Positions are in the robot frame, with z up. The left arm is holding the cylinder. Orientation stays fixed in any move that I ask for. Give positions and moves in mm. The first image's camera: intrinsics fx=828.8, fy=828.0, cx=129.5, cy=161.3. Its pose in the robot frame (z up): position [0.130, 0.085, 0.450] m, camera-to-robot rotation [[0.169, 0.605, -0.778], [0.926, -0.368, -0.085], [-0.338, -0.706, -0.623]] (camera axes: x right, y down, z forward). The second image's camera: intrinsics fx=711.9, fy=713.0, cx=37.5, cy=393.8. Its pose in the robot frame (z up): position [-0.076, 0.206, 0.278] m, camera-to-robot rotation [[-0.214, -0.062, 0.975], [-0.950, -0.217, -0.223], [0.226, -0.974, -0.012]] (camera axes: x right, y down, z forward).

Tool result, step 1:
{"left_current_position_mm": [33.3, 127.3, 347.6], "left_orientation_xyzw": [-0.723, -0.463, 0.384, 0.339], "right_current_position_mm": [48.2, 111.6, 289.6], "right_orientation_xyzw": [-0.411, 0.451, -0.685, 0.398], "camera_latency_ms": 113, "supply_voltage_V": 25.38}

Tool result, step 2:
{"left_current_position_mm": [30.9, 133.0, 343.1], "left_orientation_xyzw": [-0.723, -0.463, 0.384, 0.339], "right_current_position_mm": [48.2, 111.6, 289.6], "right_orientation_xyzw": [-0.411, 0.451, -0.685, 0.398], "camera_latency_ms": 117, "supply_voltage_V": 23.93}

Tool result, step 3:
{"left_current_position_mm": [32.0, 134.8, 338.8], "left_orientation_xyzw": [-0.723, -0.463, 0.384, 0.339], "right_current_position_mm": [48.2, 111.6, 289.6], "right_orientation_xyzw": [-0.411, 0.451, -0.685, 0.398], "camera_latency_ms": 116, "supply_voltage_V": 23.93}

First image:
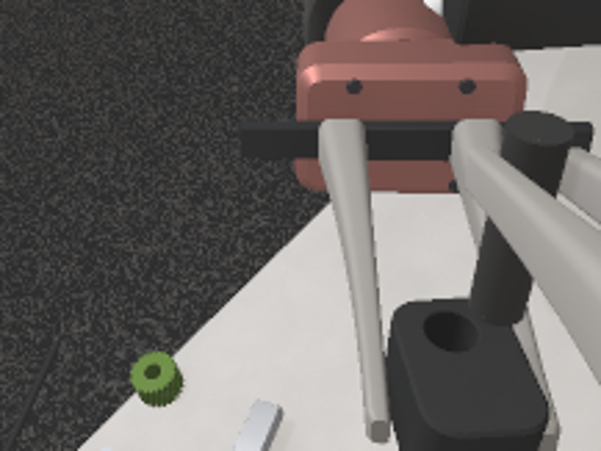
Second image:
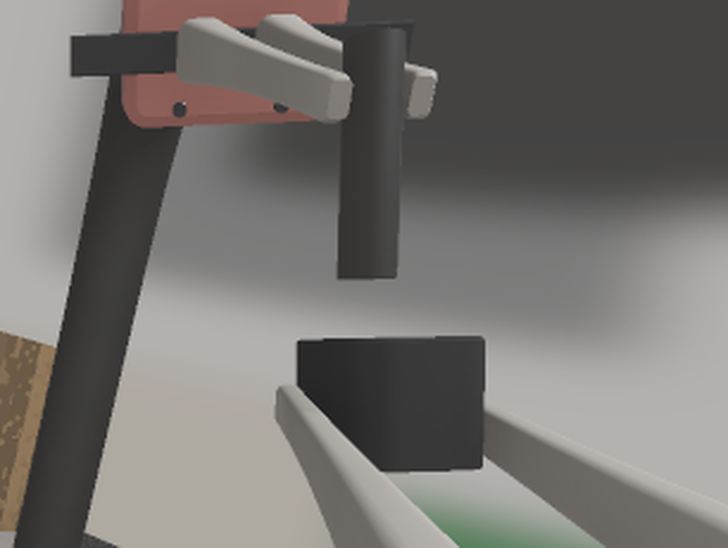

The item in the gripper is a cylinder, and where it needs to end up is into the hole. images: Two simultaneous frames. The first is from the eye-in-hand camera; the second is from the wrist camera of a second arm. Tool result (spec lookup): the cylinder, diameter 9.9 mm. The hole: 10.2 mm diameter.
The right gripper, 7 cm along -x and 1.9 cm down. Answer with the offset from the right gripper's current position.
[-70.0, 0.0, -19.0]

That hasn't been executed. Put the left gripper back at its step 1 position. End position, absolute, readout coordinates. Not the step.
[33.3, 127.3, 347.6]

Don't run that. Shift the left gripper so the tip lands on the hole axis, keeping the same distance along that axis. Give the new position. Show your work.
Now at [32.0, 134.8, 338.8]
Move by [-4.4, -4.9, 1.3]
x: 32.0 - 4.4 = 27.6
y: 134.8 - 4.9 = 129.9
z: 338.8 + 1.3 = 340.1
Answer: [27.6, 129.9, 340.1]
